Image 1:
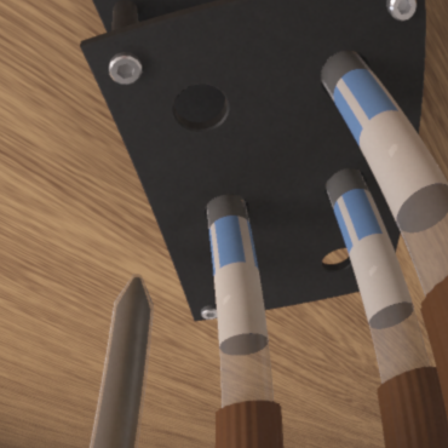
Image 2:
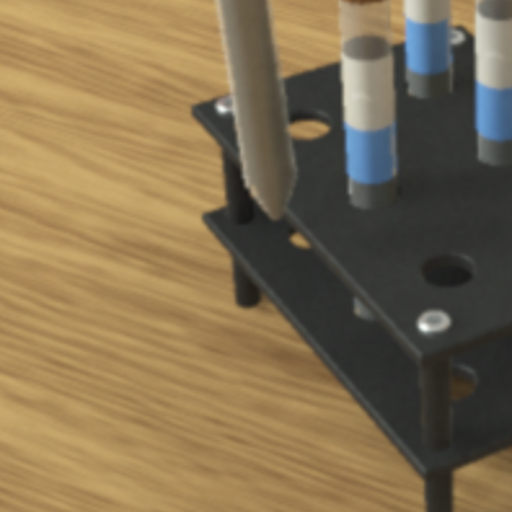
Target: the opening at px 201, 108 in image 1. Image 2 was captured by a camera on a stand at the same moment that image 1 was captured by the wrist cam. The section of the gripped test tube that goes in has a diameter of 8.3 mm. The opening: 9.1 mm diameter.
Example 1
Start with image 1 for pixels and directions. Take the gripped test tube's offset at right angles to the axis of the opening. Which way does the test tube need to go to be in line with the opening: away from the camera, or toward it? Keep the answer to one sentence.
It needs to go toward the camera.
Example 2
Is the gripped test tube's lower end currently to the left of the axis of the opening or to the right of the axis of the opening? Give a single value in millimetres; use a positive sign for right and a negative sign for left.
-14.0
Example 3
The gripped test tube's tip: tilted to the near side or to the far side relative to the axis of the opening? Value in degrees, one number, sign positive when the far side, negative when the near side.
+1
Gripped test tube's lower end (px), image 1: x=137, y=276
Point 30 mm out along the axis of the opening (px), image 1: x=227, y=253
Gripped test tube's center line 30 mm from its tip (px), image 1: x=119, y=409
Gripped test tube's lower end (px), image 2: x=277, y=216
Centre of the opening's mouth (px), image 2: x=305, y=123
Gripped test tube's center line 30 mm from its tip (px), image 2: x=253, y=62
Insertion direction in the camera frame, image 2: [-0.06, 0.82, 0.57]
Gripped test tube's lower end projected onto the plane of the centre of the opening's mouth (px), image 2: x=279, y=251
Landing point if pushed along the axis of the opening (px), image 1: x=137, y=249
